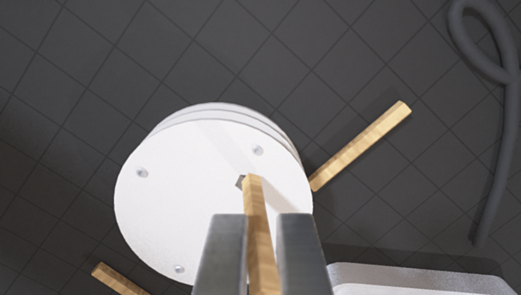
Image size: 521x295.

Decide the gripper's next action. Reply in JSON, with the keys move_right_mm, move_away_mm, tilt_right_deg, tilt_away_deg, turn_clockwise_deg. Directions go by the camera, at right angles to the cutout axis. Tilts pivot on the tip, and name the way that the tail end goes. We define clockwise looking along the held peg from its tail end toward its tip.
{"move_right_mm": -2.6, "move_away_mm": 2.4, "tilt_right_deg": -3, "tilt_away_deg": 0, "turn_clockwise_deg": -11}
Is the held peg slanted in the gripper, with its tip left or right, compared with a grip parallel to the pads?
Left
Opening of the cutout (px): (245, 183)
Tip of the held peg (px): (251, 180)
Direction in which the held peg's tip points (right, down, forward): [-0.09, -0.39, 0.92]
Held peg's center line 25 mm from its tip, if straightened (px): (252, 214)
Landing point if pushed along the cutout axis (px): (251, 178)
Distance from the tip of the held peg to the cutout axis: 3.5 mm
